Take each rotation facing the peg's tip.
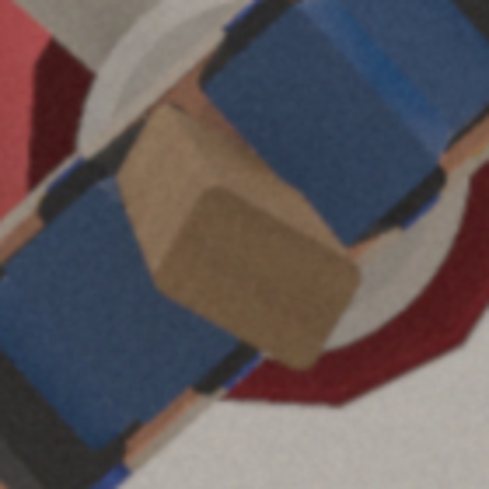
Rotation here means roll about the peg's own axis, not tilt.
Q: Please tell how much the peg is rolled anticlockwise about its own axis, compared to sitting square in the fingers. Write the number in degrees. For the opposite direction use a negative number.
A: 18
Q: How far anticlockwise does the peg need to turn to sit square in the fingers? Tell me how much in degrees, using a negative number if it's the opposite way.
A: -18
